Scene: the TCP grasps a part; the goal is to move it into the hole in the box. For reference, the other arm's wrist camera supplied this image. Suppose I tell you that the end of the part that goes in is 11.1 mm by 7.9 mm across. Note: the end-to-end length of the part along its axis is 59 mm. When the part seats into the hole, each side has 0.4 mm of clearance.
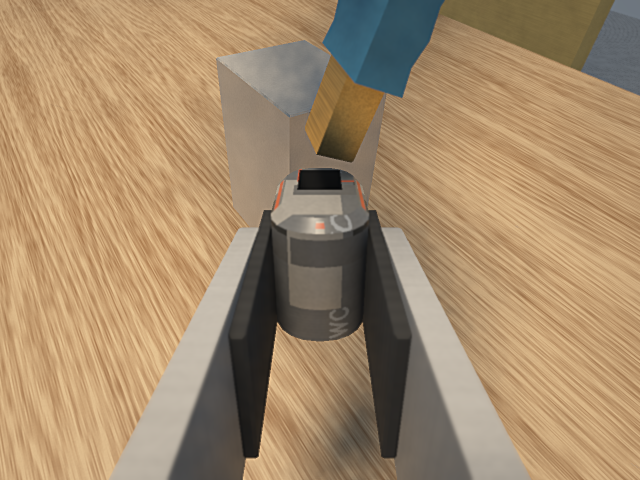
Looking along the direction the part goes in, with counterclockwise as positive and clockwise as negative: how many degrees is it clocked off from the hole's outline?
15.9°
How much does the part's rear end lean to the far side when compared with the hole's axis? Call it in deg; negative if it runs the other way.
-7.7
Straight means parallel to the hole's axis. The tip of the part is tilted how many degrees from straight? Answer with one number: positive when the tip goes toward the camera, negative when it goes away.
-7.7°
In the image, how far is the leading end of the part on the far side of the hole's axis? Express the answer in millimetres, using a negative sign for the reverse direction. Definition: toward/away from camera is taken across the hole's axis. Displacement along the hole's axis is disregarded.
3
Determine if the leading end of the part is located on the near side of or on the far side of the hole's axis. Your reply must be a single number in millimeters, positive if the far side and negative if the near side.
3
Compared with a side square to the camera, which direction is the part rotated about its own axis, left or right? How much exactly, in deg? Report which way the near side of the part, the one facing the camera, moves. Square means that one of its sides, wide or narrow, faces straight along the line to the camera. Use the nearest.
24.0 deg right
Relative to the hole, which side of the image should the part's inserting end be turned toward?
Right
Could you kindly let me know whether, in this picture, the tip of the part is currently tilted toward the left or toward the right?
The tip is tilted toward the left.
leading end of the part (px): [327, 145]
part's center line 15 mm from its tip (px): [356, 74]
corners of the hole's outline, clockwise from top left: [299, 170], [339, 170], [342, 189], [296, 189]
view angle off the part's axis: 68.7 deg
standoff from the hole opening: 6 mm
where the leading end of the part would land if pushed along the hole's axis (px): [327, 174]
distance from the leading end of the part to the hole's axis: 3 mm
